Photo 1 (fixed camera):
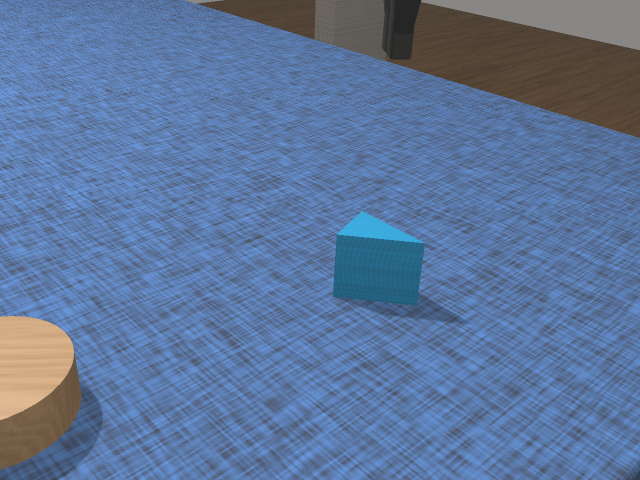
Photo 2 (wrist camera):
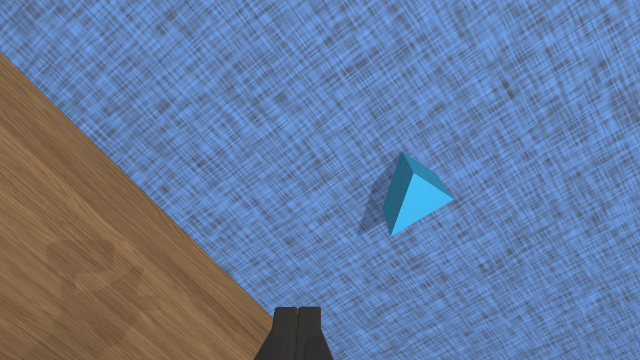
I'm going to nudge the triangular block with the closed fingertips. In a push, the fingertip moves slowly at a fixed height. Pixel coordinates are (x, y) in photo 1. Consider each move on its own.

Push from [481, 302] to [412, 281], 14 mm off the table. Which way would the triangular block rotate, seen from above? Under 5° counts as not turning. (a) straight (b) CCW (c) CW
a

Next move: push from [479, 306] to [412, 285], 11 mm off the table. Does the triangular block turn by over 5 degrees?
No.
